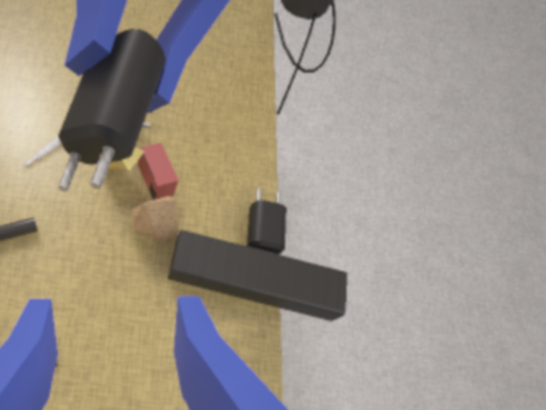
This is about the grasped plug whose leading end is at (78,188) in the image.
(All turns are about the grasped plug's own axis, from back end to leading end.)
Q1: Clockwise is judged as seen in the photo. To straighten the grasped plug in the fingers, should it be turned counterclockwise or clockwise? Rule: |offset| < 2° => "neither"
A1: Counterclockwise
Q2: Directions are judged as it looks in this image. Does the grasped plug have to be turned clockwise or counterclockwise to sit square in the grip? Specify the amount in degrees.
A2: Counterclockwise, 13°
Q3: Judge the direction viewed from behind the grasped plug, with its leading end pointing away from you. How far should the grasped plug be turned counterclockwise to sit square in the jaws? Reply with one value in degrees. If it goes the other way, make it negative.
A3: -13
